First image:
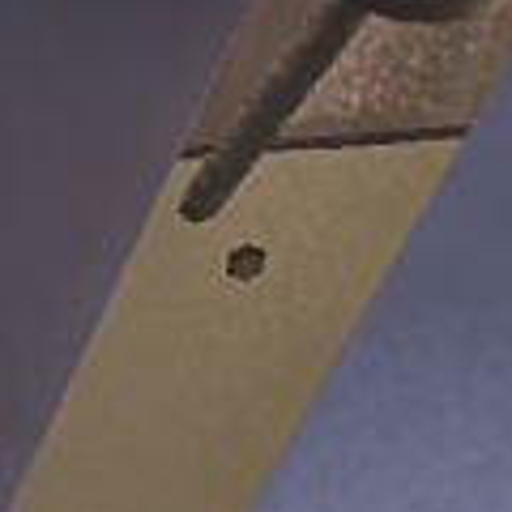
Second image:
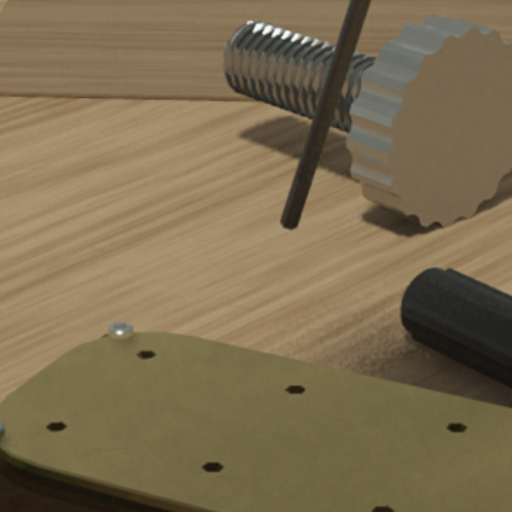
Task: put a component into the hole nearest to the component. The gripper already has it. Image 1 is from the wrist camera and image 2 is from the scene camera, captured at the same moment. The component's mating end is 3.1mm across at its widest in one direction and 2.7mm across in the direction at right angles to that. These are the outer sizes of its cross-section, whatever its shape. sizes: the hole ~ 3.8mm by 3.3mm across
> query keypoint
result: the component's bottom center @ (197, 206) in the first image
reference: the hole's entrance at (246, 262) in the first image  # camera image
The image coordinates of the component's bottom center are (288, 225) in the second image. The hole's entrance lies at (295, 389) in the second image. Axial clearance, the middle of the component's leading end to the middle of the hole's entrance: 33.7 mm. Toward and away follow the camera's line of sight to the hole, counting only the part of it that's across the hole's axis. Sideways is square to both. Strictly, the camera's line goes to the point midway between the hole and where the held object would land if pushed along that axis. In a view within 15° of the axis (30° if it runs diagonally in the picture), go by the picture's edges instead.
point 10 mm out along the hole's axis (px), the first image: (229, 229)
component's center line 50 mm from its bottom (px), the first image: (338, 16)
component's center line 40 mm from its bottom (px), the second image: (354, 20)
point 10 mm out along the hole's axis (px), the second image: (295, 338)
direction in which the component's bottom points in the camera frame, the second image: [-0.21, 0.77, 0.61]
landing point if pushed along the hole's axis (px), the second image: (287, 405)
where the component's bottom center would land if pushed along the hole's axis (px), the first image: (259, 321)
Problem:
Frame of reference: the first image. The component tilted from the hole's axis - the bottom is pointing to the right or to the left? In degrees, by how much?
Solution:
left, 14°
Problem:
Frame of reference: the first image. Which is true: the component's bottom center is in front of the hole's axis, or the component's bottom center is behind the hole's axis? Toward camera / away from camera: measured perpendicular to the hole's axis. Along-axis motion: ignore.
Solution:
in front
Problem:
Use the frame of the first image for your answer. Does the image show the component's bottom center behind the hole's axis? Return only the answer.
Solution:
no
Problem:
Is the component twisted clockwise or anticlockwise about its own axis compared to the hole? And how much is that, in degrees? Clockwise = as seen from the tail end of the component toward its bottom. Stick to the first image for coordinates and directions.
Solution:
Can't tell exactly from this view: probably between 19° clockwise and 13° anticlockwise. I'd look again from closer, or from another side.
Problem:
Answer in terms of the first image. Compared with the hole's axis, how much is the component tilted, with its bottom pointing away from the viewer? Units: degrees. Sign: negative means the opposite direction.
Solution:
13
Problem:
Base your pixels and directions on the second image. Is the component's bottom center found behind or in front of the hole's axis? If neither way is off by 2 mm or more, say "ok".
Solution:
in front
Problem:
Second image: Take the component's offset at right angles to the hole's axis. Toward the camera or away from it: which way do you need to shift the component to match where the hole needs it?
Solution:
Away
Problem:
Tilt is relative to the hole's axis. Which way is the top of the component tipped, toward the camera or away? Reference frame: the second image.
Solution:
toward
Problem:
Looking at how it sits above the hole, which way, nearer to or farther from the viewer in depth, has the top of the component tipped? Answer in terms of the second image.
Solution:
Toward the viewer
